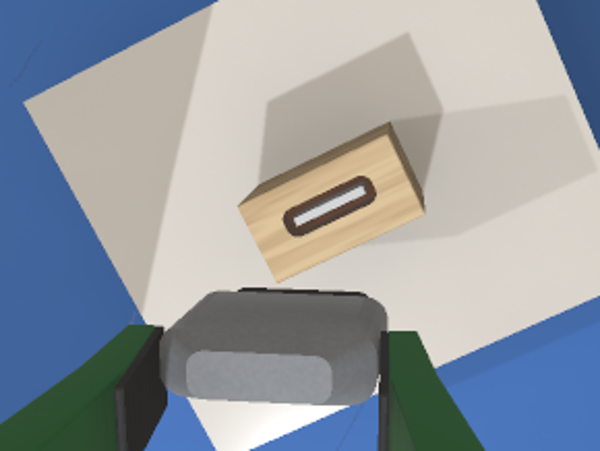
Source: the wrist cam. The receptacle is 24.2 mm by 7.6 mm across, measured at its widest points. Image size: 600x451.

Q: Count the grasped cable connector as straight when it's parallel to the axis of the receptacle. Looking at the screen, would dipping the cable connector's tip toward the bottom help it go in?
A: No

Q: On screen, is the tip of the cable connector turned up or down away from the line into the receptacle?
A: down

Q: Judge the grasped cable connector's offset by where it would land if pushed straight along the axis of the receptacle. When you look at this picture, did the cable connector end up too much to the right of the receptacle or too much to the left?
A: right

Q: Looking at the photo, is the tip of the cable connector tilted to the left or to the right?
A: To the right.

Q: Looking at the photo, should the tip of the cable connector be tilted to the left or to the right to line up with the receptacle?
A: To the left.

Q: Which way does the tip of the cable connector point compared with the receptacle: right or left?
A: Right

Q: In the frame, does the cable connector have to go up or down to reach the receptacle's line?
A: It has to go up in the frame.

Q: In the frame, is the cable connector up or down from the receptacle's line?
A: It's down from the line in the frame.

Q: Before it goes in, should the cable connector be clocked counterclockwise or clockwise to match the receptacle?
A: counterclockwise

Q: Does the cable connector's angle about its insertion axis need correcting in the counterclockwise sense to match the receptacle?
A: Yes.

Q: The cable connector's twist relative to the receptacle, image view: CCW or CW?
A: CW
